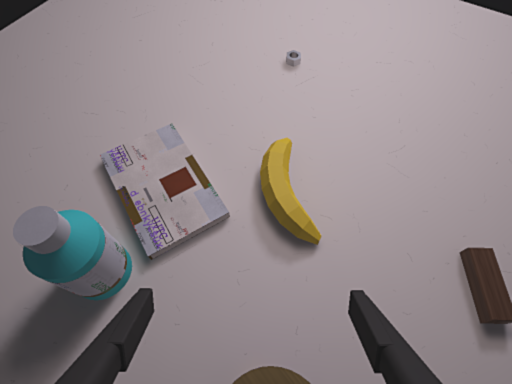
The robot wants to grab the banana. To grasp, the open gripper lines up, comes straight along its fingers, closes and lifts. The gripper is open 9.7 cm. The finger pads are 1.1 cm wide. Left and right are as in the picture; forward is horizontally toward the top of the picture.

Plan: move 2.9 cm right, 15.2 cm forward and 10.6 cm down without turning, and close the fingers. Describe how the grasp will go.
The fingers miss it, and close on air.
